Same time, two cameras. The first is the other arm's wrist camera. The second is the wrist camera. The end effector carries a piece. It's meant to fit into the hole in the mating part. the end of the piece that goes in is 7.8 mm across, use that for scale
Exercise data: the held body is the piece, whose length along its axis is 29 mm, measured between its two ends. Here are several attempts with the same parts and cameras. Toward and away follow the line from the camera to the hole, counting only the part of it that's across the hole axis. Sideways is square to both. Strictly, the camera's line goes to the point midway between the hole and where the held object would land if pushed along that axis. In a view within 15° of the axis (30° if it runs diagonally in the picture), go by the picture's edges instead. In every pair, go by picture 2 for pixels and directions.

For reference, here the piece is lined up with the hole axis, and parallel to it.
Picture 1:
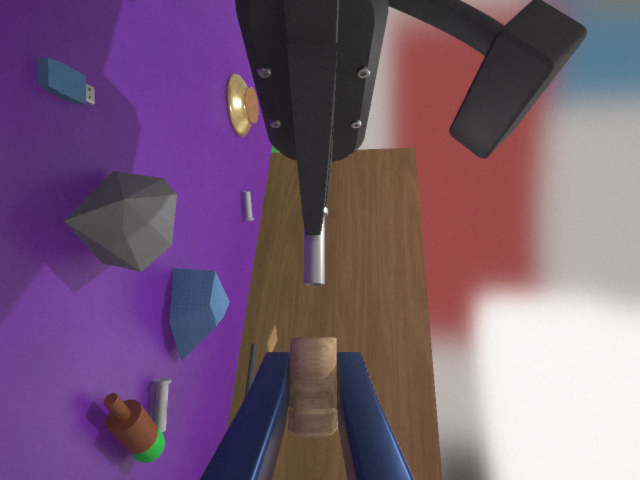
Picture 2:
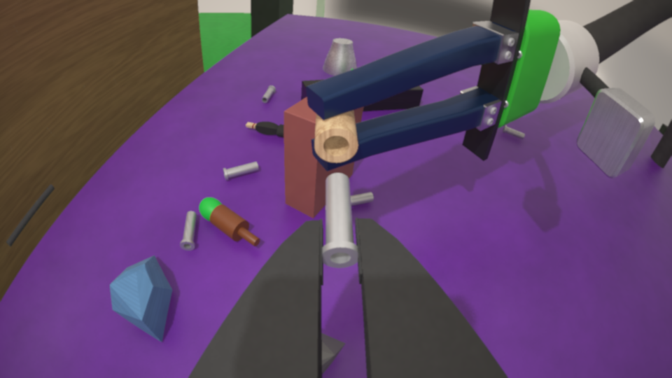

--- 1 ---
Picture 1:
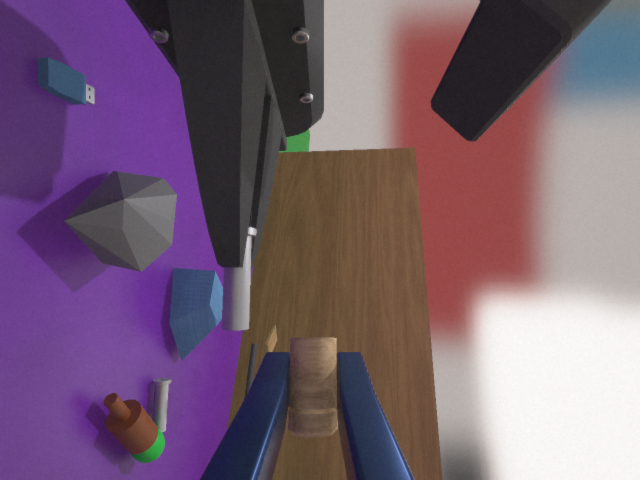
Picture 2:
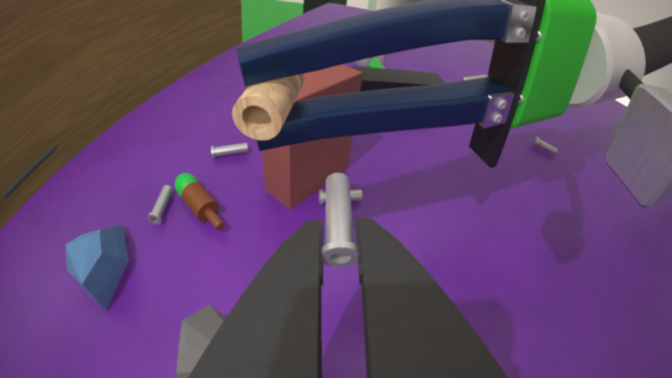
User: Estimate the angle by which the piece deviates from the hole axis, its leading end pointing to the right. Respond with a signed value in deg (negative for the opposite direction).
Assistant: -9.3
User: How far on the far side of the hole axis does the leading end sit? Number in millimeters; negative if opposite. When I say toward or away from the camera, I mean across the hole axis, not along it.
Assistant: 10.9
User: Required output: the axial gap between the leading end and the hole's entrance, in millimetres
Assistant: 1.7 mm
